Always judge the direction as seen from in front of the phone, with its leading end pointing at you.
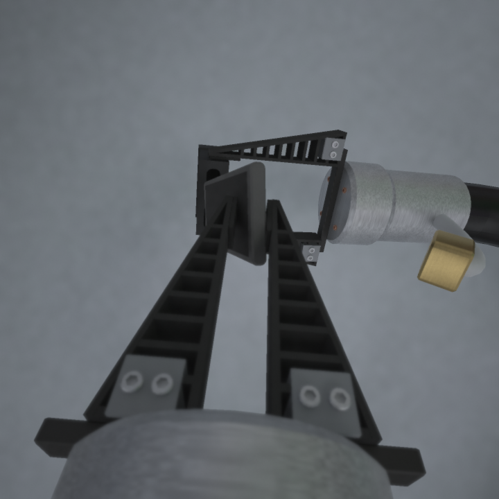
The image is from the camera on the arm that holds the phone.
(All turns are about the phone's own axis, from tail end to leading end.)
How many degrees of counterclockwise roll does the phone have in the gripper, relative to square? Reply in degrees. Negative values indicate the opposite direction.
-6
